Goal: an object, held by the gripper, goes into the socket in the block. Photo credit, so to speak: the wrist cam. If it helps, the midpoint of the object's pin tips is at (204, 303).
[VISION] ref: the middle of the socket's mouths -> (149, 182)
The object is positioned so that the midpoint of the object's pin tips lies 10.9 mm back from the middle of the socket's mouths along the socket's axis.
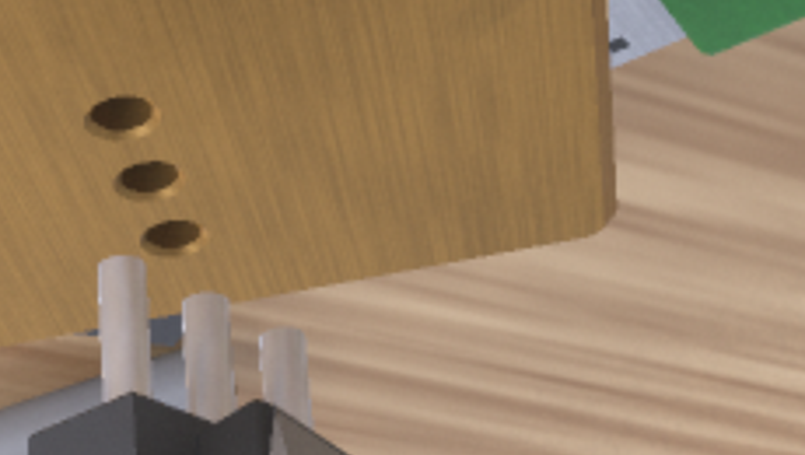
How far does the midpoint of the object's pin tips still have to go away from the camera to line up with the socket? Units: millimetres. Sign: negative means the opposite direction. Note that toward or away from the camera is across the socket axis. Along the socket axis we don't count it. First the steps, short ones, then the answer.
Leading end at (204, 303), socket at (149, 182)
Gap along the axis ≈ 10.9 mm
Pushed straight in, it lands at (190, 165)
Its miss has a component of 11.9 px toward the camera
Scale that way ≈ 7.98 px/mm
Offset = 11.9 / 7.98 = 1.5 mm
=> 1.5
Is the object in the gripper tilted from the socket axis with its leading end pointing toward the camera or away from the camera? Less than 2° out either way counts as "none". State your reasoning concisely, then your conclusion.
If it were straight, the object would be seen about 61° from end-on
It's seen about 64° from end-on
Its tail end leans 64 - 61 = 3° away from the camera, so its leading end points toward the camera
=> Toward
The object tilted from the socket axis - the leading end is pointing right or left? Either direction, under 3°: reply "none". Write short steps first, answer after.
Leading end at (204, 303)
10 mm back along its center line: (214, 442)
If it were straight, that would be at (219, 438)
The difference has a component of 5.1 px left
At about 15.52 px/mm, that's 5.1 / 15.52 = 0.3 mm
Its tail end leans asin(0.3 / 10) = 2° that way, so its leading end points right
=> none
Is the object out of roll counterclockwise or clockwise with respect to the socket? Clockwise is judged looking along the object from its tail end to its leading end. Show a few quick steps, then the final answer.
Across its leading end, its midline runs from (188, 310) to (221, 295)
Matched to the socket, that would run from (183, 306) to (226, 300)
So it's rolled about 30° counterclockwise
=> Counterclockwise
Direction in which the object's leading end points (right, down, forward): [-0.04, -0.93, 0.36]
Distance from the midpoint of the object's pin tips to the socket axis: 3.3 mm
